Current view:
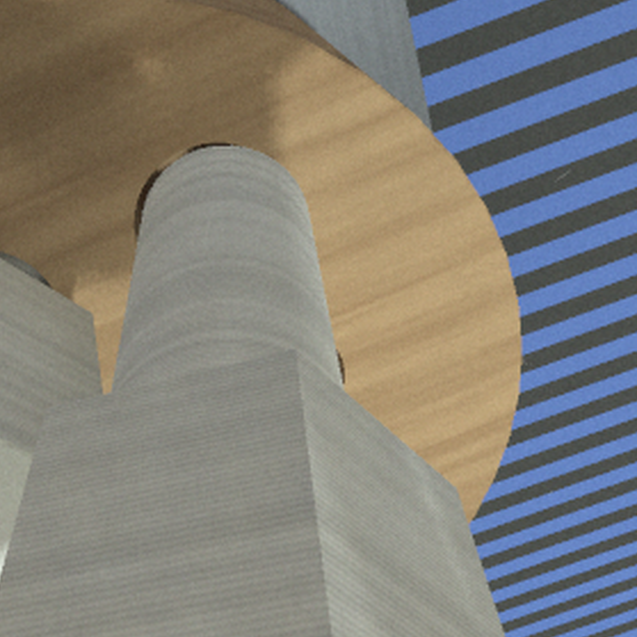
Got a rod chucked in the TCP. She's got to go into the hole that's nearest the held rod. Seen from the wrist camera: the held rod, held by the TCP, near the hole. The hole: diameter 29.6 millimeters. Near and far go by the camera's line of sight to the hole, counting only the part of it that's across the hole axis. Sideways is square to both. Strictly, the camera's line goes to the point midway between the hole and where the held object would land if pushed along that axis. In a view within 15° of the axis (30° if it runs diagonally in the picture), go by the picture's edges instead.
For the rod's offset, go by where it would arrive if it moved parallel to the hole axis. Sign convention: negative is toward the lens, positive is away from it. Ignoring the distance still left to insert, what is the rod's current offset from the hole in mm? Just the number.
-8
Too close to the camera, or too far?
Too close.
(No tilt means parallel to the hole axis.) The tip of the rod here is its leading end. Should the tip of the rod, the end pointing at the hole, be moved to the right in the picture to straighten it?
No
